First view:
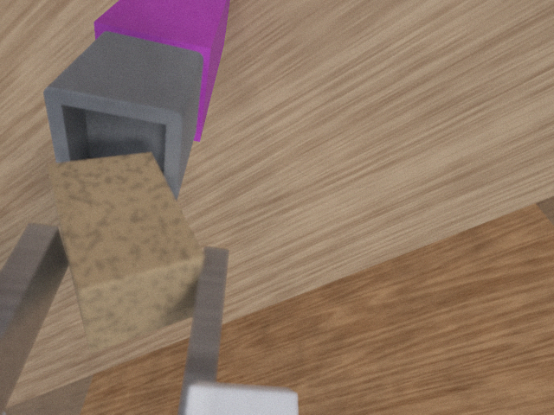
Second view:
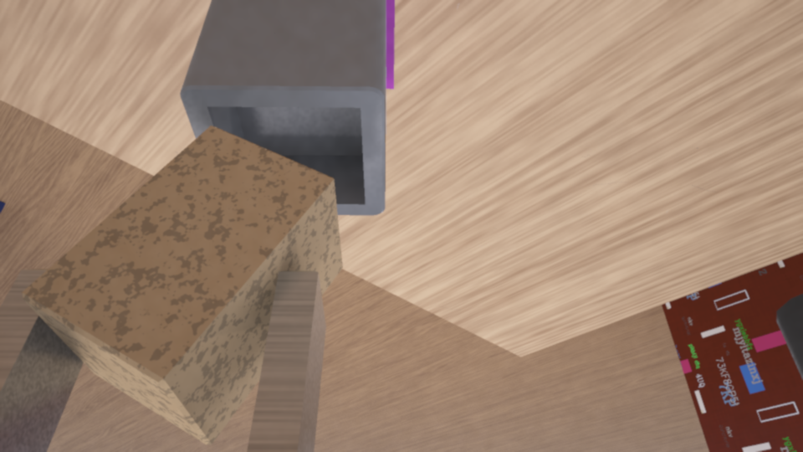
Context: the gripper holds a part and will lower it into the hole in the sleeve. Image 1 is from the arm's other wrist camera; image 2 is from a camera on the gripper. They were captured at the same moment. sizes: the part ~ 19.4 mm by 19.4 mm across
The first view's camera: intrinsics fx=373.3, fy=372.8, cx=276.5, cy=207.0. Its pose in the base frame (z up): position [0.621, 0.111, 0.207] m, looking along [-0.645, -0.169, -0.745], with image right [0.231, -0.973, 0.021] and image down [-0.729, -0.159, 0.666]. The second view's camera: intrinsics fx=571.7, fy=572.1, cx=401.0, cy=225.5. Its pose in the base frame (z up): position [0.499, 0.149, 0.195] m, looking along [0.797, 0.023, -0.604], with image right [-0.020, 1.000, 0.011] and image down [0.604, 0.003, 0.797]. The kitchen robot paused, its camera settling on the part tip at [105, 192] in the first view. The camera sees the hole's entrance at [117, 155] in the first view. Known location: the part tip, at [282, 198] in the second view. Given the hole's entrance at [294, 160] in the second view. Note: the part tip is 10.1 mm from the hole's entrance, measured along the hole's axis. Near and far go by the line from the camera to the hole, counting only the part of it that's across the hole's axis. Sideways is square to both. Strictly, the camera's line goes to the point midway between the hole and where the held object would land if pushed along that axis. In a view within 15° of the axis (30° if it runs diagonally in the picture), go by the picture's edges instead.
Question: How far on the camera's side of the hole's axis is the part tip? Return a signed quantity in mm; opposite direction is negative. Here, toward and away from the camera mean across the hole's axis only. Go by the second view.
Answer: 2.6
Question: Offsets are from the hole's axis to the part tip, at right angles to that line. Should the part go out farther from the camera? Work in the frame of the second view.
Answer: Yes
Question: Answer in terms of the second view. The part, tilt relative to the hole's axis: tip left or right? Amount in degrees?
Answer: right, 29 degrees
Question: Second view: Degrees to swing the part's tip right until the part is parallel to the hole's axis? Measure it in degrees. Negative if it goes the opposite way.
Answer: -29
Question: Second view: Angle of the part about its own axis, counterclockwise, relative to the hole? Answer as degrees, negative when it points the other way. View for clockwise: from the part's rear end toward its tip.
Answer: 0
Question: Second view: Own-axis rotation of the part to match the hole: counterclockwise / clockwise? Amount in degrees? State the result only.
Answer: 0 degrees
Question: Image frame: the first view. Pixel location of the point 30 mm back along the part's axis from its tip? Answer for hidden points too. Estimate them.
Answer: [145, 304]
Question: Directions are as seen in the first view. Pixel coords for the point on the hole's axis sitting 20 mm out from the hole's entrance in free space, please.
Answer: [86, 213]
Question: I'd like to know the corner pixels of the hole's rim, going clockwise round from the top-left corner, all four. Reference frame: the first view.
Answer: [61, 104], [166, 124], [163, 197], [73, 183]
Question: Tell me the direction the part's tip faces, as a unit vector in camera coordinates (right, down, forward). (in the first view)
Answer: [-0.49, -0.67, 0.55]
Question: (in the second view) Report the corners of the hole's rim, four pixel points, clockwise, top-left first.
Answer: [207, 106], [360, 107], [365, 204], [238, 204]
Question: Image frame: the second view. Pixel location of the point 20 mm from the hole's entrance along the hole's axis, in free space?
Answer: [278, 268]
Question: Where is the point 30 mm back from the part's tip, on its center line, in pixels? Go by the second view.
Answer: [124, 373]
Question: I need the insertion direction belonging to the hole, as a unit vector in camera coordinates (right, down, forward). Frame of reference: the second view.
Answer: [-0.01, -0.80, 0.60]
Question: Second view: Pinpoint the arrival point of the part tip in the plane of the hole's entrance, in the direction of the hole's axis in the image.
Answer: [290, 147]
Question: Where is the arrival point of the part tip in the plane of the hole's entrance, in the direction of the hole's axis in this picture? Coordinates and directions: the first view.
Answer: [118, 165]
